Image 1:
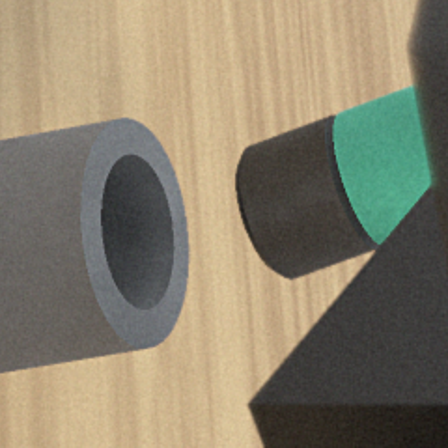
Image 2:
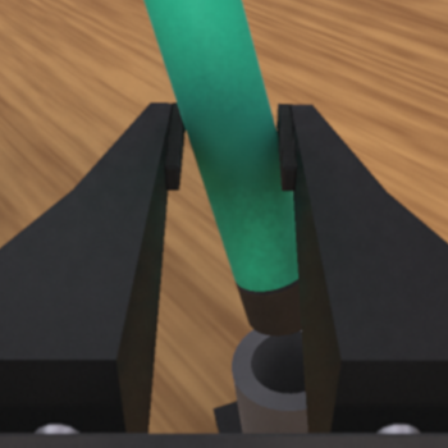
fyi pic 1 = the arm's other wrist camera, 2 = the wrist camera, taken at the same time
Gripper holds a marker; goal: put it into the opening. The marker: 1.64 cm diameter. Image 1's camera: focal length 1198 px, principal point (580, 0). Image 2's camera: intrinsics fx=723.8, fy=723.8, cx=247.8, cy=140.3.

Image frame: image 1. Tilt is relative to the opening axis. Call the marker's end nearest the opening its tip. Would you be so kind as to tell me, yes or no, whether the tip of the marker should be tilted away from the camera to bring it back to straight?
No

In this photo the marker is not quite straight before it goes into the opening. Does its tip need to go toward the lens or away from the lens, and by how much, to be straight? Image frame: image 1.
Toward the lens, 2°

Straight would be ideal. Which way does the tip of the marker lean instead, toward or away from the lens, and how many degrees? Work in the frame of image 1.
Away from the lens, 2°

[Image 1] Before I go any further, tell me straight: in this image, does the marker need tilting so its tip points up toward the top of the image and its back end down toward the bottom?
Yes

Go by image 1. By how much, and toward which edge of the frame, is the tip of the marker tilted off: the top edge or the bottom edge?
10° toward the bottom edge
